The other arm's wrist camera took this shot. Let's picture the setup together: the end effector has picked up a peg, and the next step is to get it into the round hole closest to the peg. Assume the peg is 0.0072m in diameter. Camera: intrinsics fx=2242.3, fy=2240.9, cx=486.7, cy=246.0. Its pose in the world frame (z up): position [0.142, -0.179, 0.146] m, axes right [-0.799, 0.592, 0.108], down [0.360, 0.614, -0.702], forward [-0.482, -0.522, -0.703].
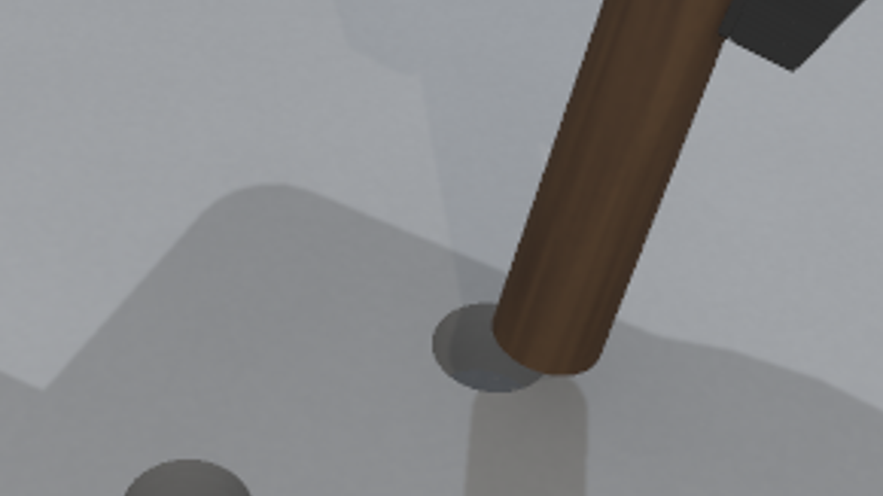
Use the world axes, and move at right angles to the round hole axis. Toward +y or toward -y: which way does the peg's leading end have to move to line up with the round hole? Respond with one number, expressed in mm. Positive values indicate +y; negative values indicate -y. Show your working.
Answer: Move to the right ≈ -3.3 mm, along [-0.71, 0.70, 0.00]
Move away from the viewer ≈ 1.6 mm, along [-0.70, -0.71, 0.00]
y: -3.3 × 0.7 + 1.6 × -0.71 = -3.4 mm
Answer: -3.4

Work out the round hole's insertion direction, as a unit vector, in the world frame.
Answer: [0.00, 0.00, -1.00]

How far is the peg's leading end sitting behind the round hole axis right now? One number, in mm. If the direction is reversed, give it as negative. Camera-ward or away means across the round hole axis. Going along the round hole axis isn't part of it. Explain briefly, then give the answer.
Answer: Tip at (546, 336), round hole at (492, 347)
Gap along the axis ≈ 3.6 mm
Pushed straight in, it lands at (539, 373)
Its miss has a component of 18.0 px toward the viewer
Scale that way ≈ 11.4 px/mm
Offset = 18.0 / 11.4 = 1.6 mm
Answer: -1.6

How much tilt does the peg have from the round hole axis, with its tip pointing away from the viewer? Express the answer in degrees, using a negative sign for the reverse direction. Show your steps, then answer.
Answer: If it were straight, the peg would be seen about 43° from end-on
It's seen about 51° from end-on
Its upper end leans 51 - 43 = 8° away from the viewer, so its tip points toward the viewer
Answer: -8

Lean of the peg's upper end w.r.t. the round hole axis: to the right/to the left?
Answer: right

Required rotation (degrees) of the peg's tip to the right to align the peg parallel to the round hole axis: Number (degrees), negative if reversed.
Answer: 8

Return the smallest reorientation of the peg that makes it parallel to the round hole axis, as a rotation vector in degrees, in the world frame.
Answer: [0, 10, 0]

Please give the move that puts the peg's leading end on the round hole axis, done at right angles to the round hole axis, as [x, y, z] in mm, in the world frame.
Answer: [1.3, -3.5, 0.0]

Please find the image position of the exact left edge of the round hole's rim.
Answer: (432, 336)

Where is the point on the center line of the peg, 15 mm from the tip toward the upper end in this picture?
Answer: (615, 151)

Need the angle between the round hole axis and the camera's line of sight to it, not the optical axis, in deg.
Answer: 43

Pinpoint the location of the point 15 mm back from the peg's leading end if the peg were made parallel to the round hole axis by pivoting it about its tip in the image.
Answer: (579, 163)

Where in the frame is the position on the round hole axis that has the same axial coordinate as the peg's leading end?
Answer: (498, 309)

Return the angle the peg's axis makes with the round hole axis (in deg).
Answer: 10
